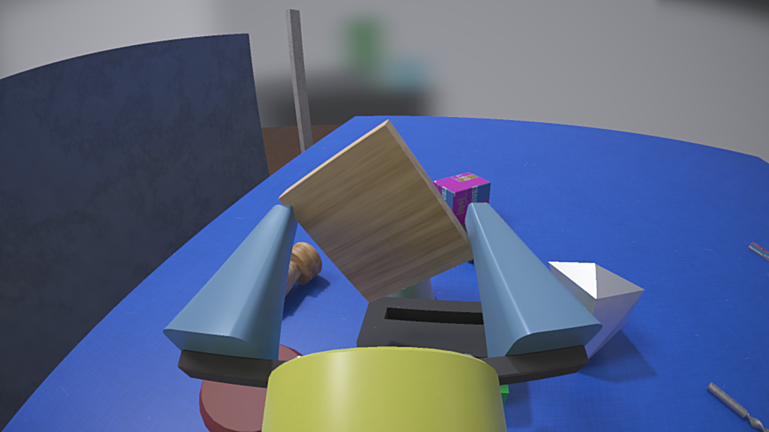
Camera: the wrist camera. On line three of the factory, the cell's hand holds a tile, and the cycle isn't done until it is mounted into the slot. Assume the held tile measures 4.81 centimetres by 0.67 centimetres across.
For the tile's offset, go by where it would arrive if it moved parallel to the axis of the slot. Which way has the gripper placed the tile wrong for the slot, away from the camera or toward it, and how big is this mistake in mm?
Toward the camera, 11.6 mm.

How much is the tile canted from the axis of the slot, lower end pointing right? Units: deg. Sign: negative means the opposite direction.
32.6

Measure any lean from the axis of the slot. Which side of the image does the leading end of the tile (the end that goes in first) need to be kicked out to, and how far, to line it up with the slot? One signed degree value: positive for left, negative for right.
32.6°

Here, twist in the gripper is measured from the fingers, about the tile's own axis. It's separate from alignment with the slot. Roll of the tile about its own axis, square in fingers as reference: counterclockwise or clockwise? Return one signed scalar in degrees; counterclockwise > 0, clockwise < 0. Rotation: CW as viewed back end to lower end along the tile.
-13.3

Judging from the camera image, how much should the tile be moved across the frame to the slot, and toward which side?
8.1 mm toward the right

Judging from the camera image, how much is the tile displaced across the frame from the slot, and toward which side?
8.1 mm toward the left
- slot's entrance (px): (437, 316)
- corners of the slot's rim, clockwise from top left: (387, 307), (489, 312), (490, 325), (384, 319)
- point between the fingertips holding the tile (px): (381, 213)
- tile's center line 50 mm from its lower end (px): (339, 174)
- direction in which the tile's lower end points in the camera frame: [0.58, 0.75, 0.32]
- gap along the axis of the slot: 32.6 mm
